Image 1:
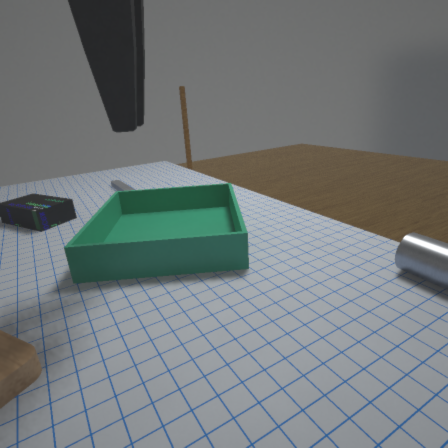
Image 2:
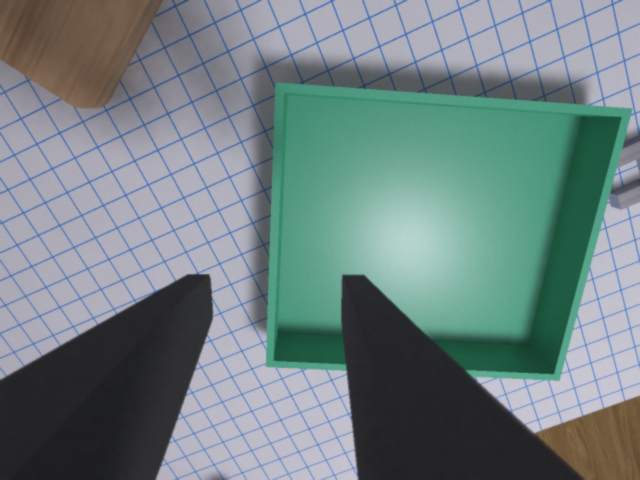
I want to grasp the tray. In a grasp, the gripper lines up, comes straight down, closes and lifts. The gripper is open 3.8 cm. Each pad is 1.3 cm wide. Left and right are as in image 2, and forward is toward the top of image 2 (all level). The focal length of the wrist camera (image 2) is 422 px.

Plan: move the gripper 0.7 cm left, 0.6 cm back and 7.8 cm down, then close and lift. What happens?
The fingers miss it, and close on air.

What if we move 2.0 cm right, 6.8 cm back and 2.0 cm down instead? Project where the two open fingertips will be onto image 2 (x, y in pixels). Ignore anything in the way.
(289, 434) and (387, 433)

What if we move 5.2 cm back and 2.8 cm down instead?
(237, 388) and (334, 388)

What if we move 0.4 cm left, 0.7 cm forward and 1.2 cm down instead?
(206, 259) and (326, 259)

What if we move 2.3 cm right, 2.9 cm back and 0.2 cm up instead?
(291, 383) and (413, 383)

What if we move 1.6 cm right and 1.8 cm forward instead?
(265, 238) and (399, 238)

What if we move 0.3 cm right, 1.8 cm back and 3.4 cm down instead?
(243, 300) and (342, 300)

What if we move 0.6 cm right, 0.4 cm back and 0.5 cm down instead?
(236, 300) and (359, 300)
